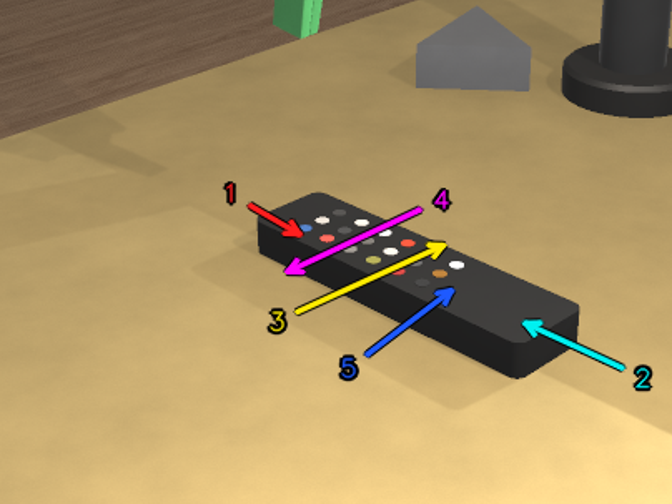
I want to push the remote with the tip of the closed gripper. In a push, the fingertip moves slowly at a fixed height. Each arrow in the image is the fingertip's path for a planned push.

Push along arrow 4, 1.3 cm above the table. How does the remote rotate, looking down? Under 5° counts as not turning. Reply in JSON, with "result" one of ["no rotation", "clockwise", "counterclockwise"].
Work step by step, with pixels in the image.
The push goes from [419, 209] to [288, 271].
In the image, it goes mostly left.
The center of mass is at [408, 276]. Projected to the push's height, it's at [408, 269].
The push's line passes above the center of mass.
Pushing left, above the center of mass, turns it counterclockwise.
Answer: {"result": "counterclockwise"}
